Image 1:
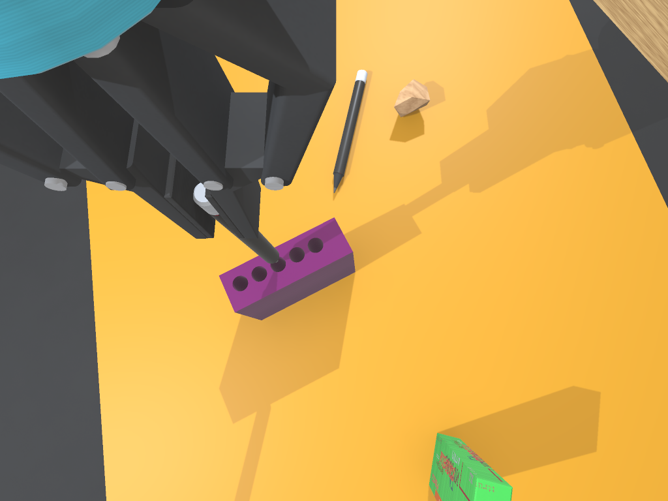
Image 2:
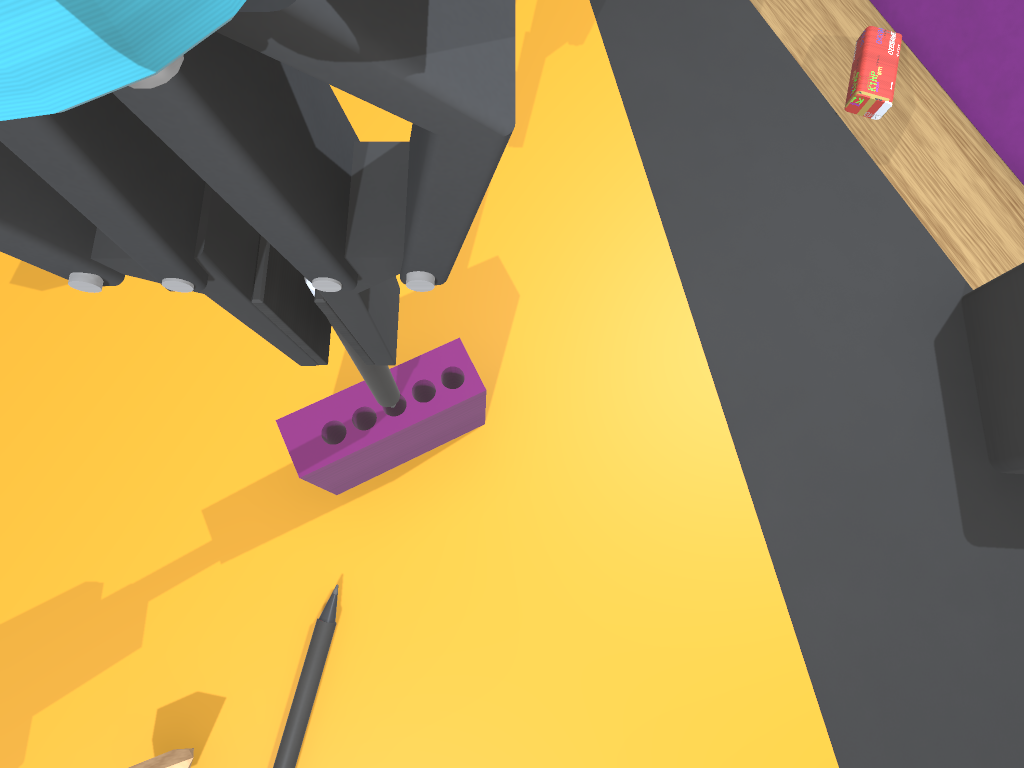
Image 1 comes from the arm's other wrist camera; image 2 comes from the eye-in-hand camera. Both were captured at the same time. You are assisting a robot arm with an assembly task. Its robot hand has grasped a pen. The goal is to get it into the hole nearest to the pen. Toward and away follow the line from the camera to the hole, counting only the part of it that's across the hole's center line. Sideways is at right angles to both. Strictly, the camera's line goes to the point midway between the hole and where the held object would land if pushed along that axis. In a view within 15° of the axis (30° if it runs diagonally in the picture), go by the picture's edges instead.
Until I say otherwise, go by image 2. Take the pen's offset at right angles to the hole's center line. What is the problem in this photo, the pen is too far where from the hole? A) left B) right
A

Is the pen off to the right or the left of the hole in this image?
The left

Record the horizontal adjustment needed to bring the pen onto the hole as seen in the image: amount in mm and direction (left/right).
0.6 mm right

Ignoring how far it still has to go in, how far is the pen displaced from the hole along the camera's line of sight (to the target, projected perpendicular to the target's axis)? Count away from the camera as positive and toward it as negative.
-1.1 mm

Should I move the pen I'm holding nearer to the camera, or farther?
I should move it farther.

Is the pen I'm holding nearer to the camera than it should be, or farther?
It's nearer than it should be.
